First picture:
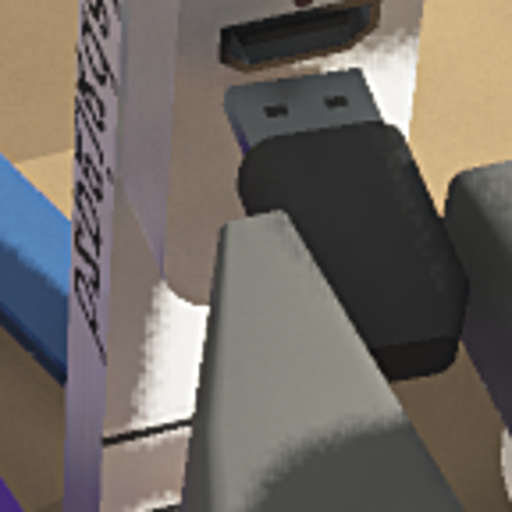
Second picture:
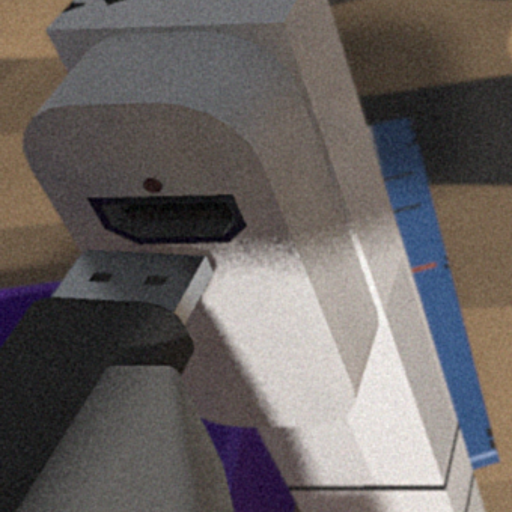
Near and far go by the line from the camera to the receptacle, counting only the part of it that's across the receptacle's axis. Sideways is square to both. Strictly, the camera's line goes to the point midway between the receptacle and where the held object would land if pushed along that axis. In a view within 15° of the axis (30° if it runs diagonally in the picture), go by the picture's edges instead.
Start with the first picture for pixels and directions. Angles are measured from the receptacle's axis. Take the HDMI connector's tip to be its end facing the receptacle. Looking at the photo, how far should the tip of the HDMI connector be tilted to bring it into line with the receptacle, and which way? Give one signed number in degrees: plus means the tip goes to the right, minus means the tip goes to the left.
-3°

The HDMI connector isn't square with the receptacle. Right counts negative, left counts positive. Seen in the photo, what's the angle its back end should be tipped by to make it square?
-3°

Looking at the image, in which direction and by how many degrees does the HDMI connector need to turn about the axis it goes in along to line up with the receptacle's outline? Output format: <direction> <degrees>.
counterclockwise 3

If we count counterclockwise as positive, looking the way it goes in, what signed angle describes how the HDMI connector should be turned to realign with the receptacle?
3°

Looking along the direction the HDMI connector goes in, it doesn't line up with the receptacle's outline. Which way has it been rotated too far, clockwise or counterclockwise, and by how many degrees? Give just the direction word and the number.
clockwise 3

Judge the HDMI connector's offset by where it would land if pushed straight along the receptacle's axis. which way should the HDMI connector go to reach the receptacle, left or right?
right

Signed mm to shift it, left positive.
-3.2 mm

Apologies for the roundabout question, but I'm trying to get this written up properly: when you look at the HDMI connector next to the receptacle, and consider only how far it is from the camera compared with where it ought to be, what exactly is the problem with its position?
It's too far from the camera

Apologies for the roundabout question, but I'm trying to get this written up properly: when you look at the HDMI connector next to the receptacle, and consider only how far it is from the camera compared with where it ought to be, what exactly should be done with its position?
Move it closer to the camera

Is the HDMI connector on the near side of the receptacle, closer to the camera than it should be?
No
